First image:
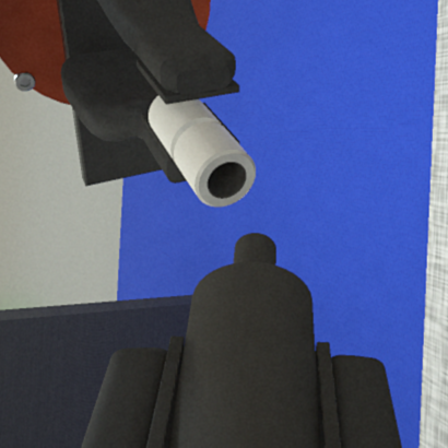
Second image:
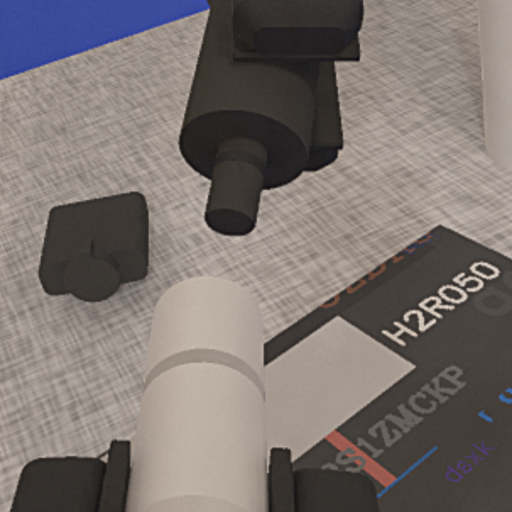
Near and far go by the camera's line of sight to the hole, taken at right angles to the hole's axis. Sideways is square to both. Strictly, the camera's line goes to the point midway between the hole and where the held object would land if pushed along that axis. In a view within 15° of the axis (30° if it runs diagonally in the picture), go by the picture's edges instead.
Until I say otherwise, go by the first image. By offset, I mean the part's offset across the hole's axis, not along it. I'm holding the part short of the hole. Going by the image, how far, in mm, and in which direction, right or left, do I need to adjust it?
2.1 mm, right

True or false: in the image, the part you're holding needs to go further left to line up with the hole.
False

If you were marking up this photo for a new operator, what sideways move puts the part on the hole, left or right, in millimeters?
Right, 2.1 mm

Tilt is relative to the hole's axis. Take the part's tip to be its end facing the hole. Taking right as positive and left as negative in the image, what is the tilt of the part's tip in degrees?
27°

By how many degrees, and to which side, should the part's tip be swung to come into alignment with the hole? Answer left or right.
27 degrees, left

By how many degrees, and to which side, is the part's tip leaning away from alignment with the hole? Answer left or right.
27 degrees, right
